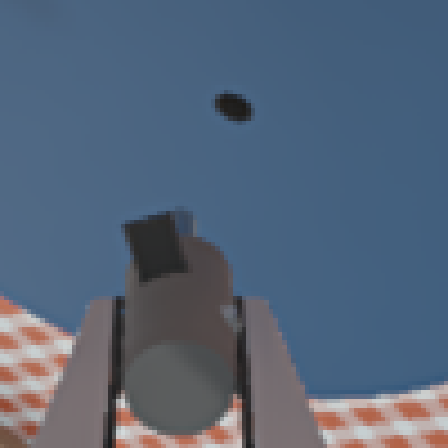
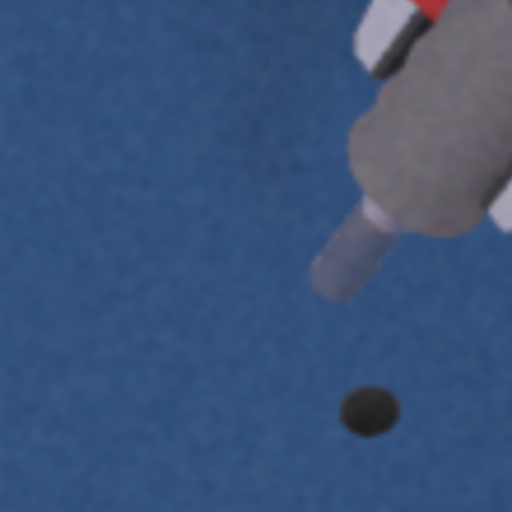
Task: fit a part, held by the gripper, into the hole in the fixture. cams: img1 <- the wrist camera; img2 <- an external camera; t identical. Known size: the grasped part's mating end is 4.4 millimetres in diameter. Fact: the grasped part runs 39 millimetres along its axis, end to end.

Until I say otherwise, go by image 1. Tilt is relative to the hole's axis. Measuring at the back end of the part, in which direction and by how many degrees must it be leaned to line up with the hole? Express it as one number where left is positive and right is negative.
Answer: +10.1°
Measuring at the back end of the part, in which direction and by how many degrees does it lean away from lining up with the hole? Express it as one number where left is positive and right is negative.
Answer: -10.1°
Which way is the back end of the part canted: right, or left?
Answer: It's canted right.
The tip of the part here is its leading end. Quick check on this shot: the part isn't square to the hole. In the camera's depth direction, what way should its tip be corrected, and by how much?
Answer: Toward the camera, 30.9°
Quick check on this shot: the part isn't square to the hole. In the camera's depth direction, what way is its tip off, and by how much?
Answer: Away from the camera, 30.9°
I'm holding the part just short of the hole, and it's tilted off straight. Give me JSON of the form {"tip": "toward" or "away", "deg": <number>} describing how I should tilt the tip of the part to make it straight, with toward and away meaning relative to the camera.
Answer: {"tip": "toward", "deg": 30.9}
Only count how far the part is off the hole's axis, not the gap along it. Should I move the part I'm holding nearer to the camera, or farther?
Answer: I should move it nearer.
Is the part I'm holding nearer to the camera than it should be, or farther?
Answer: It's farther than it should be.
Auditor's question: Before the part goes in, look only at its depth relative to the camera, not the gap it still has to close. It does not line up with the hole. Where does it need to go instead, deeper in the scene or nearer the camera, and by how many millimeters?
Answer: Nearer the camera, 1.2 mm
